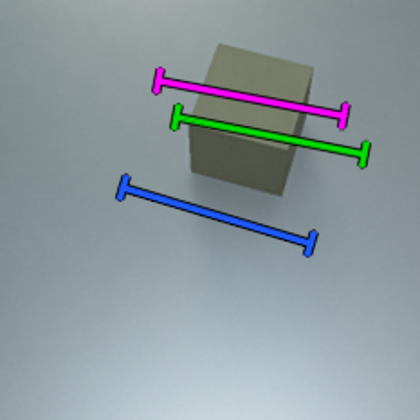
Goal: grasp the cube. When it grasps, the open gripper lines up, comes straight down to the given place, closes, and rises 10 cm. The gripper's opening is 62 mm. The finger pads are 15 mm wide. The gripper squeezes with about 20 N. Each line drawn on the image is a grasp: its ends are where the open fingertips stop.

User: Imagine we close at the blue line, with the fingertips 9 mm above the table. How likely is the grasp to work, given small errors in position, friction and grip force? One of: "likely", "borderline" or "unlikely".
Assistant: unlikely
